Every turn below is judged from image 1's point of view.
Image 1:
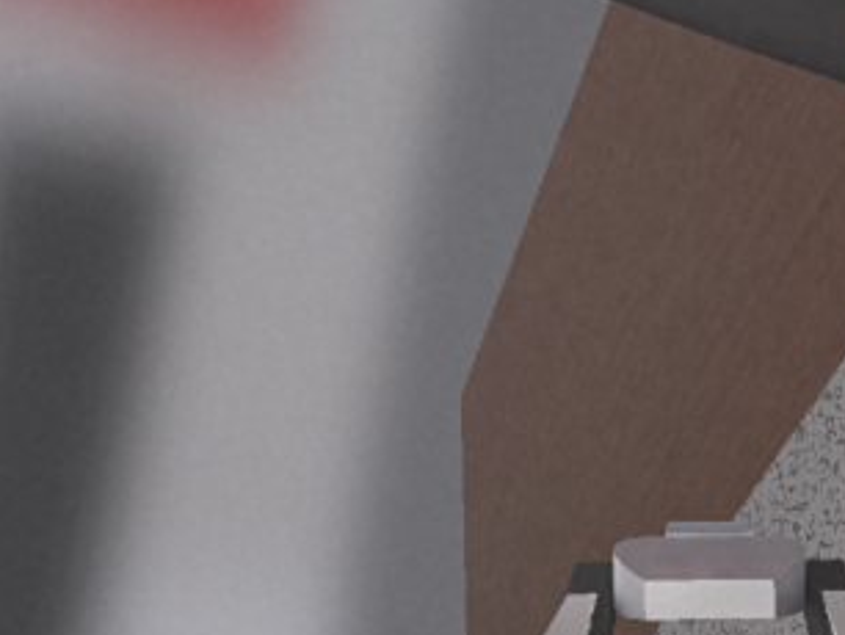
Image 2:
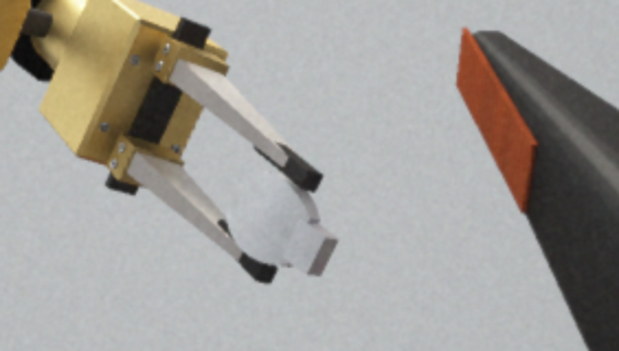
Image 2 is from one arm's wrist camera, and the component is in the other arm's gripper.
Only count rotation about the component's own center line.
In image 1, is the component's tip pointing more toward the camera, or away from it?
Away
